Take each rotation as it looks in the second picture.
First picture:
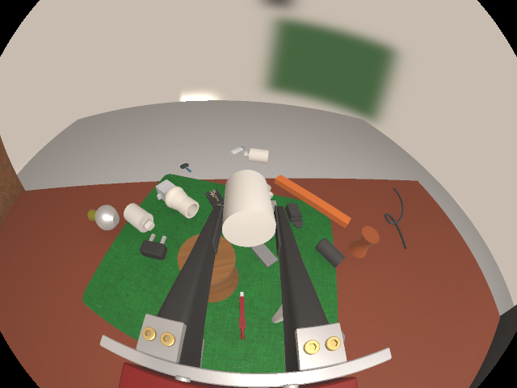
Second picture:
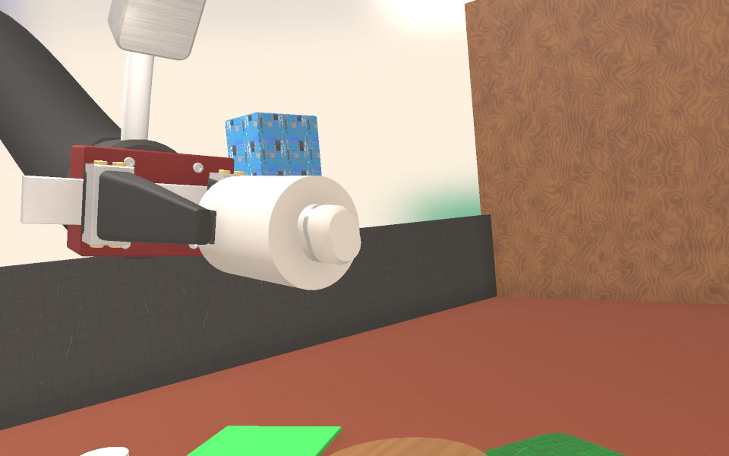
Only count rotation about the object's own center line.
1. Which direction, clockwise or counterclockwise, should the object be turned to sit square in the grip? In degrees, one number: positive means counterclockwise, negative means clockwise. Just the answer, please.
-20

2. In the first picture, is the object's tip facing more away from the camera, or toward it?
away
